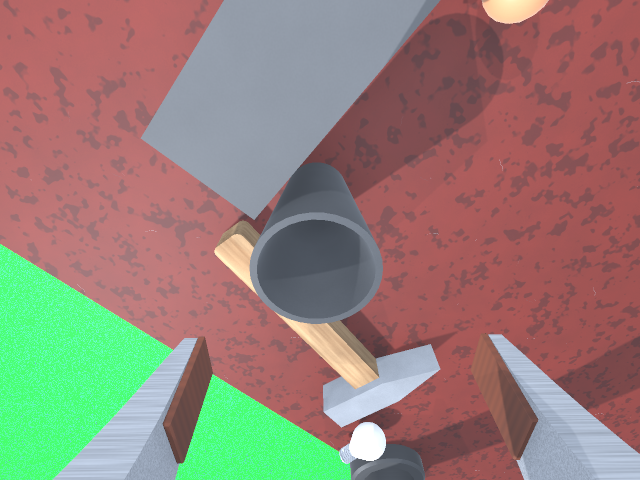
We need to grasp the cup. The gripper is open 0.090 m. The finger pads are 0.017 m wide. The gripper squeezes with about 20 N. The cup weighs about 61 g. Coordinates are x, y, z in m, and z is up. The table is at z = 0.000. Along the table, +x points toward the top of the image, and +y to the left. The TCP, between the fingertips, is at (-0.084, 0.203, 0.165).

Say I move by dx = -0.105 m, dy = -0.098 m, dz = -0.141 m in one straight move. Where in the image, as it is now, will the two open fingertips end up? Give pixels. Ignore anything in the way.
(391, 315) and (499, 314)

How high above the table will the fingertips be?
0.024 m

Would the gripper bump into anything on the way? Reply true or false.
true
